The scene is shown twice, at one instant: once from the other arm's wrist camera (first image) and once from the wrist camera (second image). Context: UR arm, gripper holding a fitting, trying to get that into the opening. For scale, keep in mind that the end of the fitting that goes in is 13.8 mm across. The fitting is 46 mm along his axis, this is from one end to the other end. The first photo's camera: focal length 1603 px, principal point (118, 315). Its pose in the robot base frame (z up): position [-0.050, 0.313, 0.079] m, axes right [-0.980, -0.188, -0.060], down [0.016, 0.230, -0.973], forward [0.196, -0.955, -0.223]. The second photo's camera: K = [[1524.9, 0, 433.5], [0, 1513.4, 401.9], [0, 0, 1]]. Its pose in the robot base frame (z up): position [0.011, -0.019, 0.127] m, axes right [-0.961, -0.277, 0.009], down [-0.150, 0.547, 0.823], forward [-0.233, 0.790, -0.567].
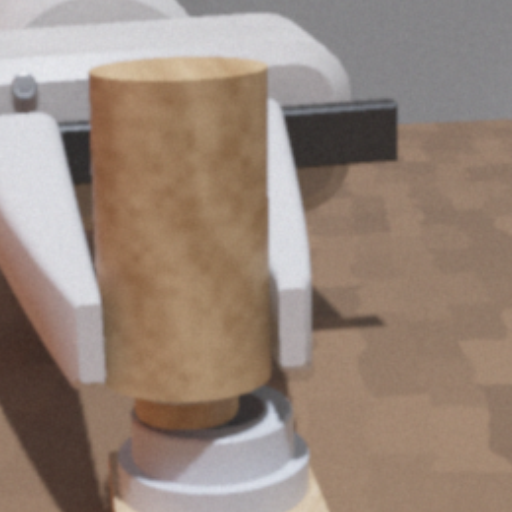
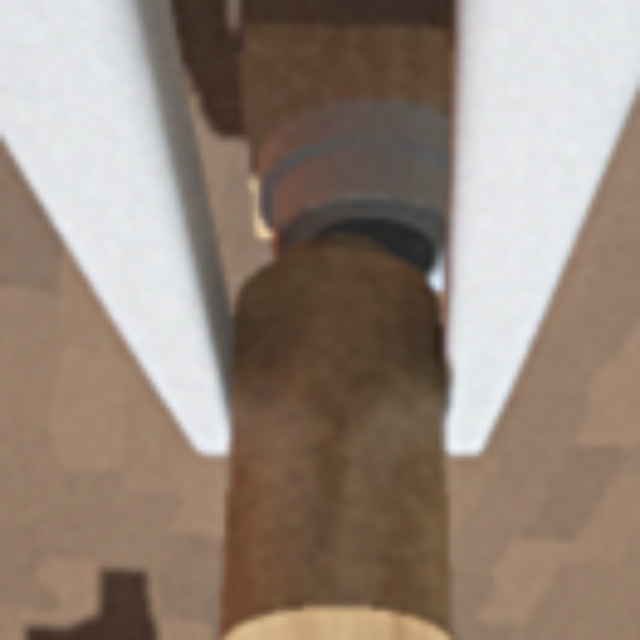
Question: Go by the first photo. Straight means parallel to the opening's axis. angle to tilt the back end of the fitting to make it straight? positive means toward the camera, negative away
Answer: +3°

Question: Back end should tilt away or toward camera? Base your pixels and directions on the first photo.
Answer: toward

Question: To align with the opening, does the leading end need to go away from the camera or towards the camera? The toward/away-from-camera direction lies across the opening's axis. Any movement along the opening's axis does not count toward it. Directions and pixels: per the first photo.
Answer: Away

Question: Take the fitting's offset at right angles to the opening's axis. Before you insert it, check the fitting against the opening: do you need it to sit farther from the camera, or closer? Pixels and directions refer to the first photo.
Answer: Farther

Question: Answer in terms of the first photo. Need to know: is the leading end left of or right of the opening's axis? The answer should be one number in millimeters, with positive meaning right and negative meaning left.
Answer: -3
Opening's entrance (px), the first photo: (211, 407)
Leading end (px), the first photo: (186, 412)
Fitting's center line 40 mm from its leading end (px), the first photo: (178, 114)
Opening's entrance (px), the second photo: (370, 255)
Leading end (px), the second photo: (338, 269)
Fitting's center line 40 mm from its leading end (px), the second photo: (336, 598)
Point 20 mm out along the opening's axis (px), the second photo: (368, 414)
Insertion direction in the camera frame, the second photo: [0.00, -0.88, 0.47]
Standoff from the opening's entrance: 1 mm
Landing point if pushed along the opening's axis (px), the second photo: (339, 265)
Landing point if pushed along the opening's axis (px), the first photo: (186, 416)

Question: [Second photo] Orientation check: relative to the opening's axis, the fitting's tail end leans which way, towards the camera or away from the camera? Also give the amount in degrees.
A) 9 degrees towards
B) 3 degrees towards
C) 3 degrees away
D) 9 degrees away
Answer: B
